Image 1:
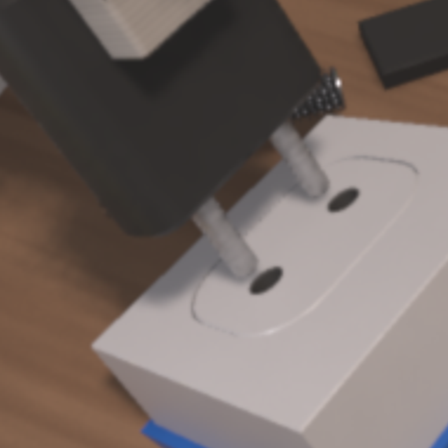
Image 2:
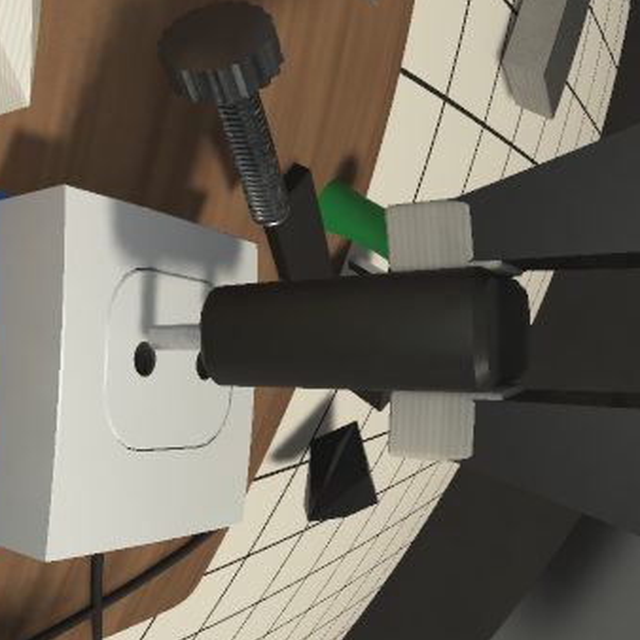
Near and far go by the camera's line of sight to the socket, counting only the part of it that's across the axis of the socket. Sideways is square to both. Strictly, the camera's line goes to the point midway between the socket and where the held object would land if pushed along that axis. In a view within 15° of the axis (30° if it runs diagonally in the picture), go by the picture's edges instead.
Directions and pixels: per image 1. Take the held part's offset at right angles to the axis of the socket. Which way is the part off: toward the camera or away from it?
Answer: Away from the camera, 4 mm.
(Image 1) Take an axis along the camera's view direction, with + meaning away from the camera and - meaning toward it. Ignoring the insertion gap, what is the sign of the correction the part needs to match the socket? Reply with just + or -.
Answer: -
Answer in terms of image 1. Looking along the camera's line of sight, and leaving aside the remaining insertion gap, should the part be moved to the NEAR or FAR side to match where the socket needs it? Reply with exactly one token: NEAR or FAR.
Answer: NEAR
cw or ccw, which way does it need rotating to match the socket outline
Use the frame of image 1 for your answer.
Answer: cw
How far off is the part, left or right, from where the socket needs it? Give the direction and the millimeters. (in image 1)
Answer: 2 mm left
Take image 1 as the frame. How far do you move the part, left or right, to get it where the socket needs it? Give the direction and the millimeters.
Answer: 2 mm right
